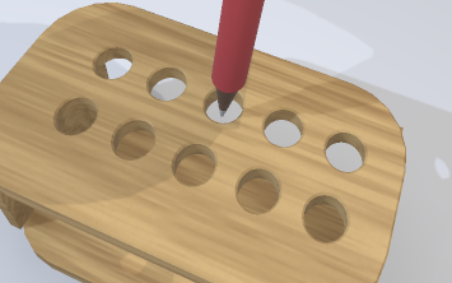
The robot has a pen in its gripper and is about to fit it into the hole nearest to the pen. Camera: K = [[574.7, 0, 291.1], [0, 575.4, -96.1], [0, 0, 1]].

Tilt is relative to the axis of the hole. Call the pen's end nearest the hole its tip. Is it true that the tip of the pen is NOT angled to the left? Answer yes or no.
no
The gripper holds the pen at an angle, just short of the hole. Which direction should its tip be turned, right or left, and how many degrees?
Right, 6 degrees
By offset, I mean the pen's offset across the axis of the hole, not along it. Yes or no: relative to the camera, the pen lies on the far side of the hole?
No
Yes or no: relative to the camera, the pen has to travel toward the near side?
No
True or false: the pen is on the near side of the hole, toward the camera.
True
